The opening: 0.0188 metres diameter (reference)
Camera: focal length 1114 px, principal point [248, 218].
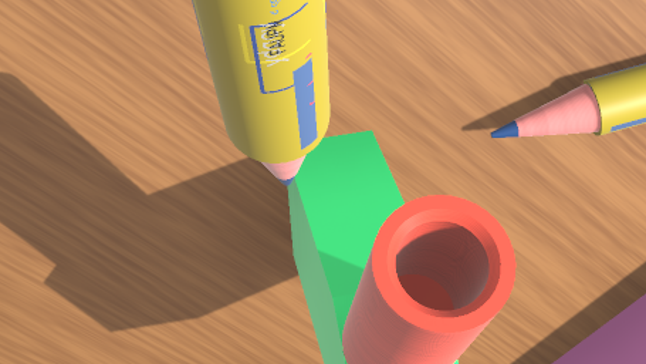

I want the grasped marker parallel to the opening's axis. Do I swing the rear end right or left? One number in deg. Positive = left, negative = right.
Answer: -5

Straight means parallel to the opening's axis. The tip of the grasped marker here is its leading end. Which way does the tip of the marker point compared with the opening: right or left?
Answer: Right

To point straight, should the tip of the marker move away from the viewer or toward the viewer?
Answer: toward

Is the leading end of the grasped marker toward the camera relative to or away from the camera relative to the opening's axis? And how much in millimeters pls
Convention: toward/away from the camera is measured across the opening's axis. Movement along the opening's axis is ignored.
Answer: Away, 5 mm

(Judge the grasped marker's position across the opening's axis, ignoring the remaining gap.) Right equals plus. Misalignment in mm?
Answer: -34 mm

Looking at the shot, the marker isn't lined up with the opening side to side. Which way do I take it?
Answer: Right

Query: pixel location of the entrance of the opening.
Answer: [443, 262]

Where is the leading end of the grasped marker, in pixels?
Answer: [286, 181]

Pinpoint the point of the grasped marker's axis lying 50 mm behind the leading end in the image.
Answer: [269, 67]

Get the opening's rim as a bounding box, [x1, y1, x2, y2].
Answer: [396, 217, 490, 308]

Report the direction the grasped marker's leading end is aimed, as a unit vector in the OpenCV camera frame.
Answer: [0.09, 0.32, 0.94]

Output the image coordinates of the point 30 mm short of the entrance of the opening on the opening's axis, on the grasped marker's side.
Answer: [473, 211]

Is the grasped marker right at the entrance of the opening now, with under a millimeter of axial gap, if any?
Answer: No

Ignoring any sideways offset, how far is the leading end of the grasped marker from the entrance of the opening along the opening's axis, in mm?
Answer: 5 mm

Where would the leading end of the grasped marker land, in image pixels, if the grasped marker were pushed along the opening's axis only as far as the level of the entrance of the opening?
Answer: [286, 189]

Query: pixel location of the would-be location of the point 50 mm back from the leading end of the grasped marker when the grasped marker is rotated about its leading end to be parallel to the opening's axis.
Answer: [298, 66]
